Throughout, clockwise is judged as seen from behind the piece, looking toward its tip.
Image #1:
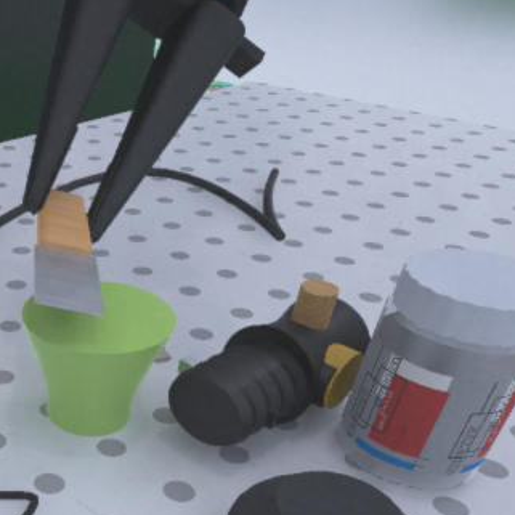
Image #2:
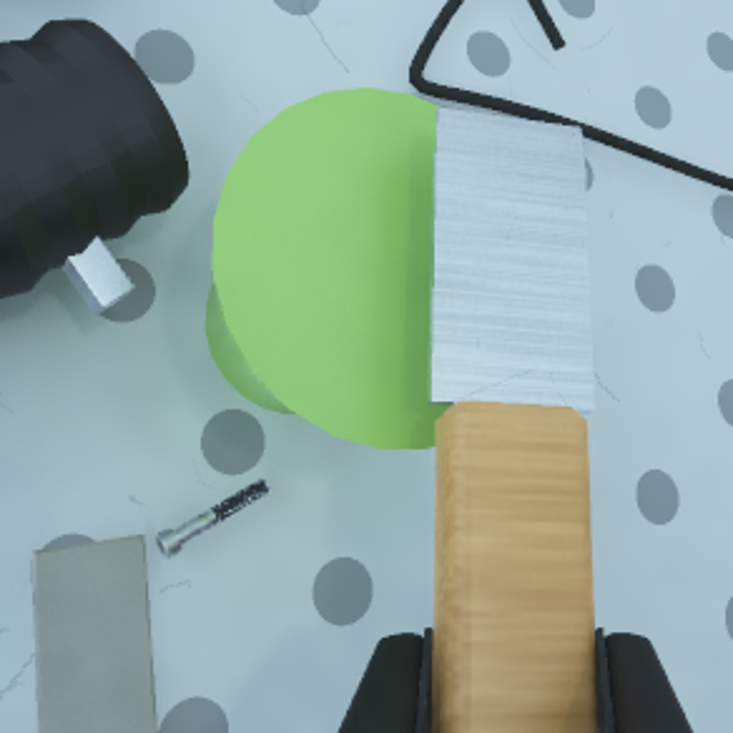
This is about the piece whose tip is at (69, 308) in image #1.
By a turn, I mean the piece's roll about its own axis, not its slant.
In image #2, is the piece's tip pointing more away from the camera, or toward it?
away
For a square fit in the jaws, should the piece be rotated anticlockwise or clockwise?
anticlockwise
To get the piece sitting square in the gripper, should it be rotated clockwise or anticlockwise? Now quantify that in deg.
anticlockwise, 19.4°
